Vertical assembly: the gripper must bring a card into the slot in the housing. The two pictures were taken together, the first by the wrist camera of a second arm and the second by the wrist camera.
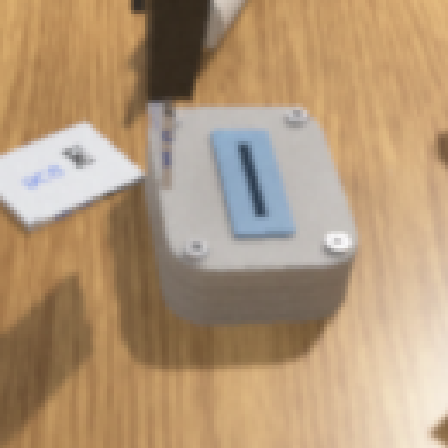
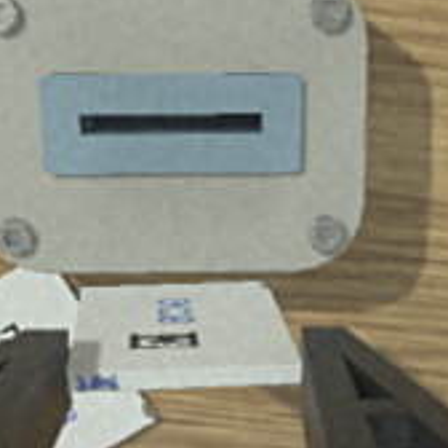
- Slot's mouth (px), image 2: (170, 124)
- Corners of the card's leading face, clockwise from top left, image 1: (148, 109), (158, 108), (171, 189), (161, 190)
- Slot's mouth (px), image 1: (252, 178)
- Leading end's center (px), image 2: (174, 291)
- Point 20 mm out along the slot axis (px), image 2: (159, 137)
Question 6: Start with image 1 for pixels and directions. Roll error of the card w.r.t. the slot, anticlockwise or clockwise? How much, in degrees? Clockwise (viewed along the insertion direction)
0 deg
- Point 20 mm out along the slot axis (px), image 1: (262, 104)
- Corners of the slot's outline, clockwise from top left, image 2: (78, 114), (262, 112), (262, 134), (79, 135)
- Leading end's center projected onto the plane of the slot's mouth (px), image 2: (179, 276)
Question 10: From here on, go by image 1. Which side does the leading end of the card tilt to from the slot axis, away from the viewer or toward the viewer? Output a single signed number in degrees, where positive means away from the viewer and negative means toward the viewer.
6
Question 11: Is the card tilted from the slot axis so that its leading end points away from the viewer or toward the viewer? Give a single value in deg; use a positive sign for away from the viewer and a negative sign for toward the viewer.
6
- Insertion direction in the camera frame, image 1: [-0.08, 0.70, 0.71]
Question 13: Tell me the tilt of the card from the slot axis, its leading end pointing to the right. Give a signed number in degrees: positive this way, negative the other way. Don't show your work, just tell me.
2
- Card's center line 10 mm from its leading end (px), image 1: (160, 113)
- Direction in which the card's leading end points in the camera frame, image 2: [-0.10, -0.30, 0.95]
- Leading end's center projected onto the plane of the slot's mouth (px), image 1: (157, 183)
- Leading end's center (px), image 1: (159, 148)
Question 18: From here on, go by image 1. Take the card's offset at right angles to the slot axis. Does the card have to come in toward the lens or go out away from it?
out
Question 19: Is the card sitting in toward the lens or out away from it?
in
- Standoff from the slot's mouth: 9.6 mm
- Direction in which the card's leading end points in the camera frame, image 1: [-0.05, 0.63, 0.78]
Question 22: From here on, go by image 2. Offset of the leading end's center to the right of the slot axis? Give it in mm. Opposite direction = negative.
0.7
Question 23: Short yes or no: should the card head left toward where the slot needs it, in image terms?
Yes
